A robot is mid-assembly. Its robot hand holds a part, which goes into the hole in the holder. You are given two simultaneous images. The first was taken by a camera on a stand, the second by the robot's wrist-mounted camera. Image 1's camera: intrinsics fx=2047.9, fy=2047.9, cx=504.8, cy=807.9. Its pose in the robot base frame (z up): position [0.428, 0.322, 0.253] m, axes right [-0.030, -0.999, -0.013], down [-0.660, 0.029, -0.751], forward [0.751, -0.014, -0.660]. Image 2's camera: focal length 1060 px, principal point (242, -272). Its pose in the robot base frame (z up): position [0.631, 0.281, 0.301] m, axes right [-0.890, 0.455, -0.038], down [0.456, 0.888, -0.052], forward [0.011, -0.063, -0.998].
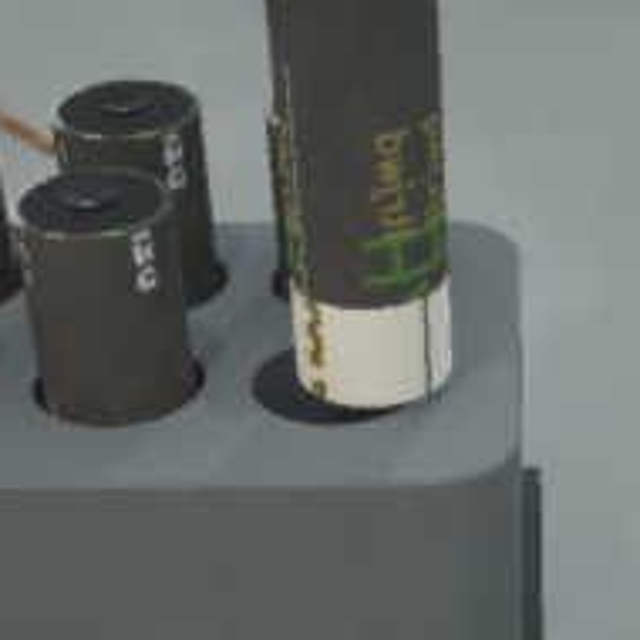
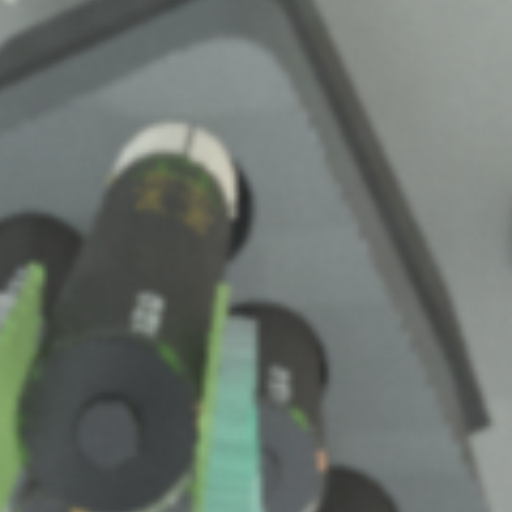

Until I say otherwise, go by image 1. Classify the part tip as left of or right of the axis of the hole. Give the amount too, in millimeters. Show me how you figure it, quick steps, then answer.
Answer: Tip at (374, 369), hole at (337, 380)
Gap along the axis ≈ 1.9 mm
Pushed straight in, it lands at (375, 381)
Its miss has a component of 37.9 px right
Scale that way ≈ 7.26 px/mm
Offset = 37.9 / 7.26 = 5.2 mm
Final answer: right, 5.2 mm
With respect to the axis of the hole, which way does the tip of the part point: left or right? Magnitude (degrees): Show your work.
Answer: Tip at (374, 369)
30 mm back along its center line: (361, 160)
If it were straight, that would be at (361, 160)
The difference has a component of 0.0 px left
At about 7.84 px/mm, that's 0.0 / 7.84 = 0.0 mm
Its rear end leans asin(0.0 / 30) = 0° that way
Final answer: 0 degrees
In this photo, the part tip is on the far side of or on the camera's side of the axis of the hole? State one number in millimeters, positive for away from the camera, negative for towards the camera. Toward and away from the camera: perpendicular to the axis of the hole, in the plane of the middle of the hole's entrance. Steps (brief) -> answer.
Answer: Image 1: tip at (374, 369), hole at (337, 380)
Image 2: tip at (174, 183), hole at (186, 208)
Let g be the gap along the axis, d the offset away from image 1's camera, and s the offset to the right in image 1
s ≈ 5.2 mm
In image 1 it looks 1.2 mm out along the axis: 0.87 g + 0.49 d - 0.01 s = 1.2
In image 2 it looks -3.0 mm across the axis (right is positive): -0.73 d - 0.69 s = -3.0
Solving: g = 1.9 mm, d = -0.8 mm
Final answer: -0.8
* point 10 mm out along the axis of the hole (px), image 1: (332, 314)
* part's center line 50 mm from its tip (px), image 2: (134, 332)
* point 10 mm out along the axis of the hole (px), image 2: (181, 232)
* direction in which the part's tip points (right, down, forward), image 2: [0.04, 0.05, 1.00]
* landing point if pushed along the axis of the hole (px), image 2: (175, 179)
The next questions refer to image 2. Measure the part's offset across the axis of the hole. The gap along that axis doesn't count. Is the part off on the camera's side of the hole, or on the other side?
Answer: the camera's side
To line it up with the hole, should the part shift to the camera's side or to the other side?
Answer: the other side
